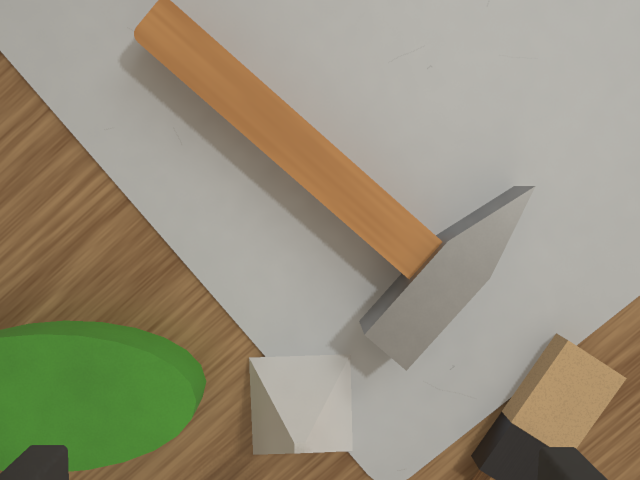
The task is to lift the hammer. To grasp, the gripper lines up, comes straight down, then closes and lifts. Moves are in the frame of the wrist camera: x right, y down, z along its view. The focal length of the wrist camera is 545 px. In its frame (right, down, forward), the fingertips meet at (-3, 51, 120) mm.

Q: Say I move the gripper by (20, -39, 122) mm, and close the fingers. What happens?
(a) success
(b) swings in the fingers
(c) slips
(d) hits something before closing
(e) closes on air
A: d

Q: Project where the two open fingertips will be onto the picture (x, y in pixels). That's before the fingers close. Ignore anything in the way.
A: (241, 266) and (472, 268)

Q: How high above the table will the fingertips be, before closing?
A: 8 mm

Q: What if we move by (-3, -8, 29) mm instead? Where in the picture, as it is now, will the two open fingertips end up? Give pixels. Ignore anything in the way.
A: (106, 398) and (482, 400)

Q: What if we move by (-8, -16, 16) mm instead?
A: (64, 378) and (479, 381)
